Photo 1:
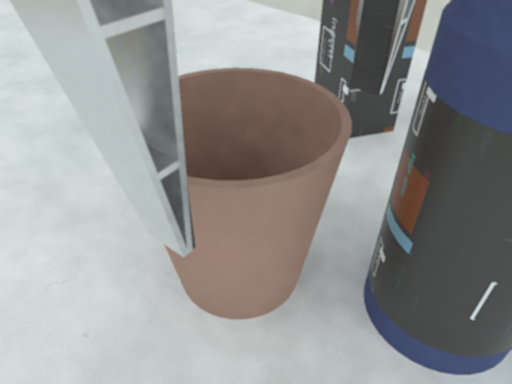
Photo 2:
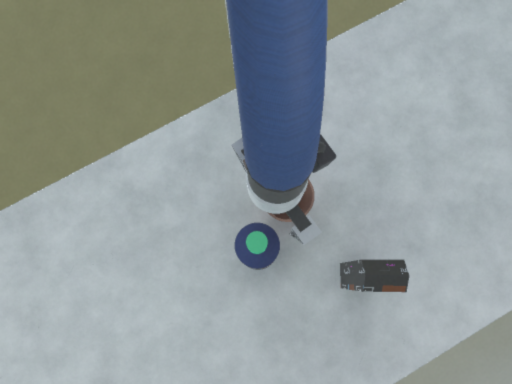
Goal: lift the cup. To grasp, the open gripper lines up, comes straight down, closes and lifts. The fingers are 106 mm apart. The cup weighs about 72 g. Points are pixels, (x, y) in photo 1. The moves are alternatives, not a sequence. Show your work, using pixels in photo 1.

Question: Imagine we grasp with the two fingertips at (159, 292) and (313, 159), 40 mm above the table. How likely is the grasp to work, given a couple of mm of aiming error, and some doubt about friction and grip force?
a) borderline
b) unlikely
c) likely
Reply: Way in: clear.
The fingers overlap it by 48 mm from their tips.
Width at the pads: 82 mm
Once gripped, the pads press on it about 5° from head-on.
Weight: about 72 g
Center of mass: (238, 208), 6 mm horizontally from the middle of where it's gripped
The pads can hold that.
Answer: c

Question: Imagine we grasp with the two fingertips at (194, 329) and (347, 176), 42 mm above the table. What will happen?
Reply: Way in: clear.
The fingers overlap it by 47 mm from their tips.
Width at the pads: 73 mm
Once gripped, the pads press on it about 20° from head-on.
Weight: about 72 g
Center of mass: (238, 208), 28 mm horizontally from the middle of where it's gripped
The pads can hold that.
Answer: It's held firmly, and lifts cleanly.

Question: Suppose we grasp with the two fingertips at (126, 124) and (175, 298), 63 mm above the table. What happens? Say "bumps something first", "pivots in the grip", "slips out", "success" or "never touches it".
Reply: Way in: clear.
The fingers overlap it by 25 mm from their tips.
They meet a corner or a slope.
That's too steep for friction to hold.
Answer: slips out

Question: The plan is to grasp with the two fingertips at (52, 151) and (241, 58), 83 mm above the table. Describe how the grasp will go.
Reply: Way in: clear.
The fingers overlap it by 6 mm from their tips.
They meet a corner or a slope.
That's too steep for friction to hold.
Answer: It slips out as the fingers close.

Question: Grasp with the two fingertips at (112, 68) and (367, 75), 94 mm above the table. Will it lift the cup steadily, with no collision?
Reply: Way in: clear.
Between the pads: nothing. They close 5 mm short of it.
Answer: No.

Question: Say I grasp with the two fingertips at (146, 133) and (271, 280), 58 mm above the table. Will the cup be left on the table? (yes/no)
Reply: Way in: clear.
The fingers overlap it by 30 mm from their tips.
Width at the pads: 80 mm
Once gripped, the pads press on it about 10° from head-on.
Weight: about 72 g
Center of mass: (238, 208), 18 mm horizontally from the middle of where it's gripped
The pads can hold that.
Answer: no

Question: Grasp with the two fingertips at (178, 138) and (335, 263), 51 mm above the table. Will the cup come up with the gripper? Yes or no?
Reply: Way in: clear.
The fingers overlap it by 37 mm from their tips.
Width at the pads: 84 mm
Once gripped, the pads press on it head-on.
Weight: about 72 g
Center of mass: (238, 208), 3 mm horizontally from the middle of where it's gripped
The pads can hold that.
Answer: Yes
